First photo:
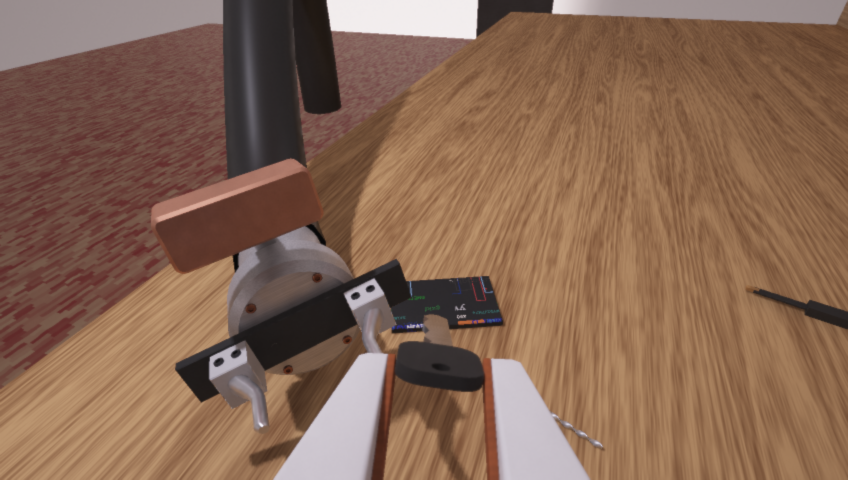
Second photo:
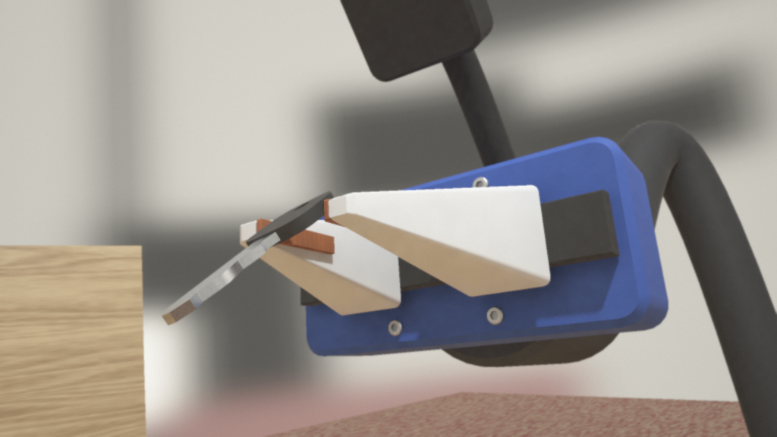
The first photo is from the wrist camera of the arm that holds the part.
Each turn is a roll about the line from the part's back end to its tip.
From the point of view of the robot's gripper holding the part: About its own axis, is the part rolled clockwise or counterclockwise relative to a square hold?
Clockwise
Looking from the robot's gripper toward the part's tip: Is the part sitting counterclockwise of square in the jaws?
No
